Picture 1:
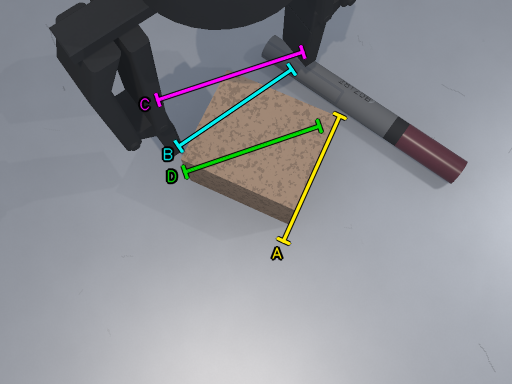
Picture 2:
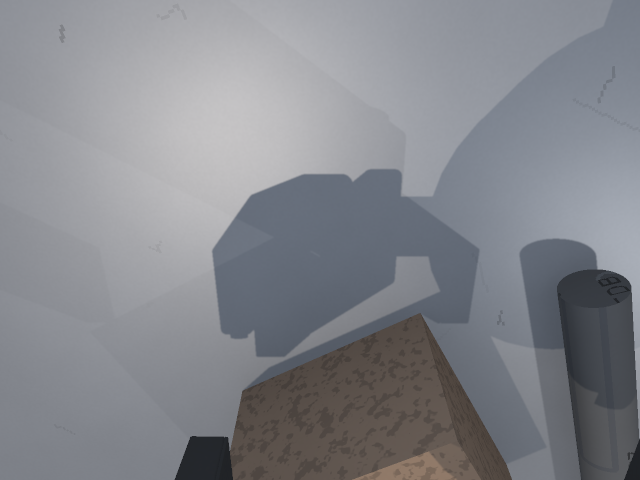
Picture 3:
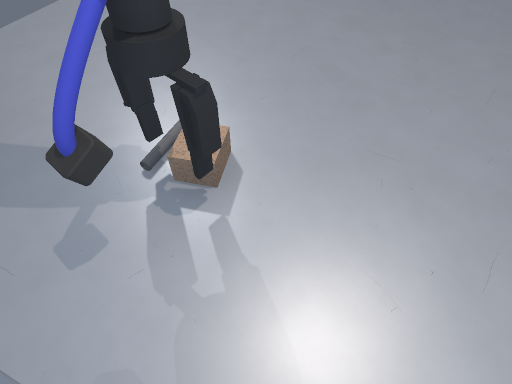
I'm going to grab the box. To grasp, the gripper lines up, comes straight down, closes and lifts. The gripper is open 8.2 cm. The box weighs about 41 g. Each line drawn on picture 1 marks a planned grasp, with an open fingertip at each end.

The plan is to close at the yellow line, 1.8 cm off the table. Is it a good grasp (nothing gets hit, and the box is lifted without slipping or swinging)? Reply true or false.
true
